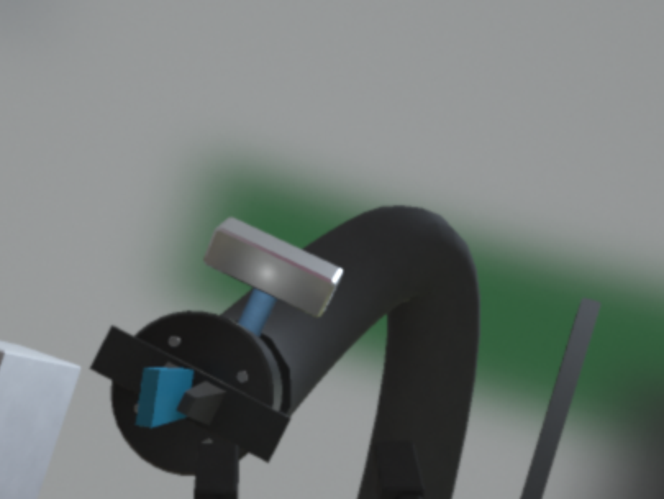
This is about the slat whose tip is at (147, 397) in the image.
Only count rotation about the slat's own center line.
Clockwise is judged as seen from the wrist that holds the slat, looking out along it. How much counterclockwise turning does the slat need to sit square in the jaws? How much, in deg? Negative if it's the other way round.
19
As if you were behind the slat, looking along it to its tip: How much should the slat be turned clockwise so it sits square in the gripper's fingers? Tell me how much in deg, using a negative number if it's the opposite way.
-19
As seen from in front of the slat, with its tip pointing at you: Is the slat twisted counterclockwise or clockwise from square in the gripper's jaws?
Counterclockwise
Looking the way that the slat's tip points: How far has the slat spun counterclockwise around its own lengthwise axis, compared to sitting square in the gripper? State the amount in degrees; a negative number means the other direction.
-19
